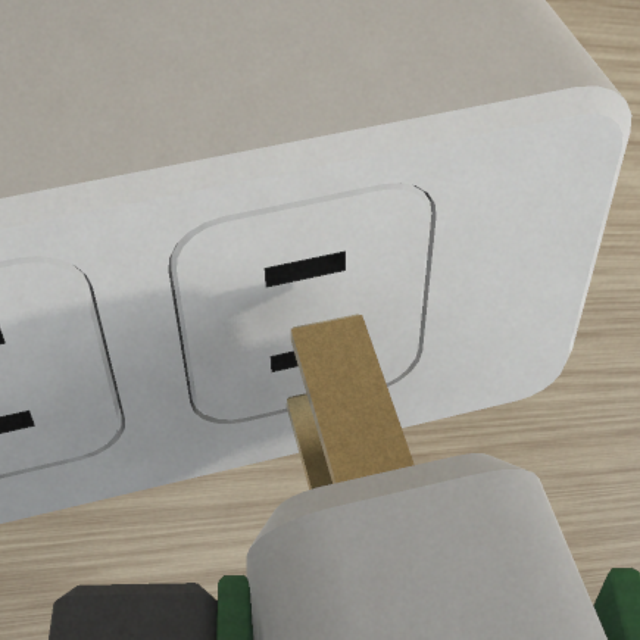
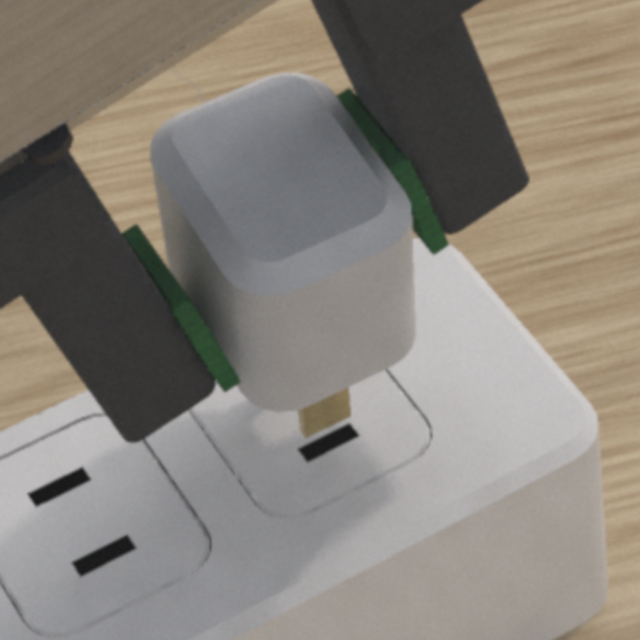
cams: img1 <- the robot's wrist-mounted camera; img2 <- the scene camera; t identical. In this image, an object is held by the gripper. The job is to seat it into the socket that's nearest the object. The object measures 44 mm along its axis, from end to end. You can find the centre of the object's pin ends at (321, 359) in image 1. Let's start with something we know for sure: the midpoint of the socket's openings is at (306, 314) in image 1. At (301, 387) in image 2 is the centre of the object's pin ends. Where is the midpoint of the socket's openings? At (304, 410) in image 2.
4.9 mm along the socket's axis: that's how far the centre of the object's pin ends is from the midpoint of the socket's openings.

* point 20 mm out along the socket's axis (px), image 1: (373, 502)
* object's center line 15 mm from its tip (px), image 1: (369, 517)
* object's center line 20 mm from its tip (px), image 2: (291, 293)
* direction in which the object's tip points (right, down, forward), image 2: [-0.05, 0.60, 0.80]
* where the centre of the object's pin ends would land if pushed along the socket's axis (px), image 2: (306, 413)
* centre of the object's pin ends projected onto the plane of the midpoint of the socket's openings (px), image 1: (306, 318)

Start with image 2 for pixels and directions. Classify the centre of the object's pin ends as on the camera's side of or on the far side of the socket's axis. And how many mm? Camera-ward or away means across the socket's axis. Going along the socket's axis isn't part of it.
0.5 mm to the camera's side

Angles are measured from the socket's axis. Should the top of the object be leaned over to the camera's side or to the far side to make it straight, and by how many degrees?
To the far side, 8 degrees.

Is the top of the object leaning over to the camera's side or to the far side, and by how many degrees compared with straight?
To the camera's side, 8 degrees.

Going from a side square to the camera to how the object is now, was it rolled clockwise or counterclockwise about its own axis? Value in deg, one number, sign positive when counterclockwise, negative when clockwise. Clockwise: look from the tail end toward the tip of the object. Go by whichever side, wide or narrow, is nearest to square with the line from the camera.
23

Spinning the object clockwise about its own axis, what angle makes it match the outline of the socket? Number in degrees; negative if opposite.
-1

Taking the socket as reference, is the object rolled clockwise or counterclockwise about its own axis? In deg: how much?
1 degree clockwise

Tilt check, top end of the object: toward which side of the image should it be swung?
Left

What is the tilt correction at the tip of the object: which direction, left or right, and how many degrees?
Right, 2°

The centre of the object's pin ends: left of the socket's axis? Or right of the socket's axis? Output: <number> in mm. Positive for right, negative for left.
0.2

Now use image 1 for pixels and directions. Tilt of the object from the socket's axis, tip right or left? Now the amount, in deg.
2 degrees right

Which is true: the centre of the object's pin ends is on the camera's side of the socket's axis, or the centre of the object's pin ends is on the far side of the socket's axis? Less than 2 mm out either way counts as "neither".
neither
